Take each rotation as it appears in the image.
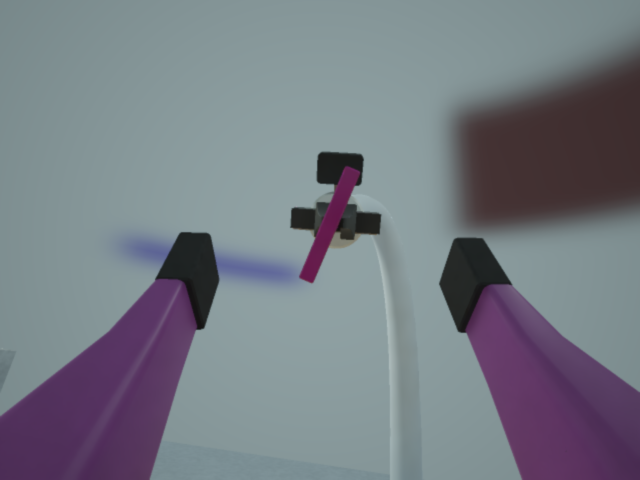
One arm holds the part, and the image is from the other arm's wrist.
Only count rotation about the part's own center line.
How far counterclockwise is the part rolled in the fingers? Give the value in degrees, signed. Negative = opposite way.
-19
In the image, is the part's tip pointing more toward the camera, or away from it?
Toward
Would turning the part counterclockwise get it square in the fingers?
Yes
